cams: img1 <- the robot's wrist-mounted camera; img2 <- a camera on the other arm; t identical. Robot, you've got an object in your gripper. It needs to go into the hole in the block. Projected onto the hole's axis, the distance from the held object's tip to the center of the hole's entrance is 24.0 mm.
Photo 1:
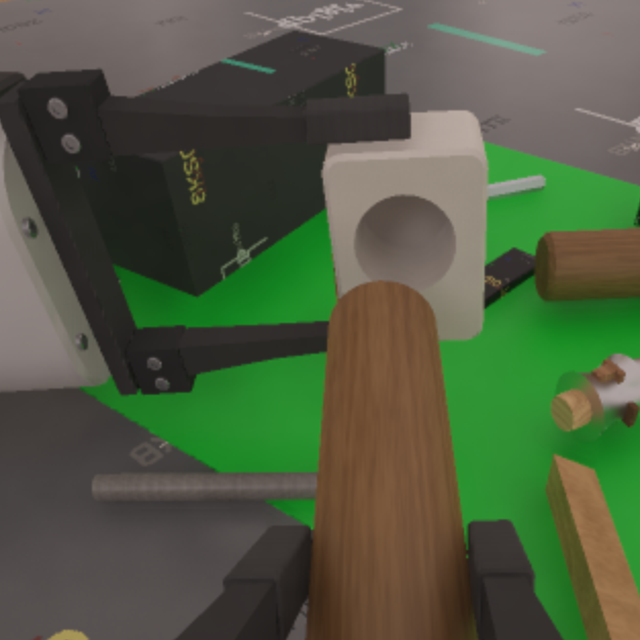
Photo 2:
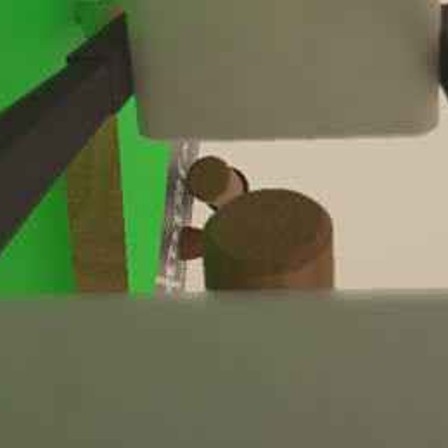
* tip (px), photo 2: (267, 220)
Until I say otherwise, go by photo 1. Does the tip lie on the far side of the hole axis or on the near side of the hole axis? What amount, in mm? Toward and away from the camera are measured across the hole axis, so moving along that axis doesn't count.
10.3 mm to the far side
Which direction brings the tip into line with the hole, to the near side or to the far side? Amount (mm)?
10.3 mm to the near side
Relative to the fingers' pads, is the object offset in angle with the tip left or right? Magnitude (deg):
3° left
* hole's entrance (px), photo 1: (405, 246)
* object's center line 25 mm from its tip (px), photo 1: (384, 384)
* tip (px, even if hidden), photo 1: (382, 325)
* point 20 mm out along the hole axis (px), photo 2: (313, 186)
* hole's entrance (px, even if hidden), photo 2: (310, 99)
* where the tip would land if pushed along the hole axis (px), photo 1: (385, 280)
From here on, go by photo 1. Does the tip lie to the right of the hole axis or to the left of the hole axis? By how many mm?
5.3 mm left
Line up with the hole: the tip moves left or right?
right
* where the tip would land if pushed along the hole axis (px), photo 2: (261, 112)
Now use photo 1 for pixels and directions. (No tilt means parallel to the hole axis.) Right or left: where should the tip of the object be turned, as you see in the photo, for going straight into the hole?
right
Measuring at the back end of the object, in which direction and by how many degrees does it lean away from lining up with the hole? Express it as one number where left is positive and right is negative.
-3°
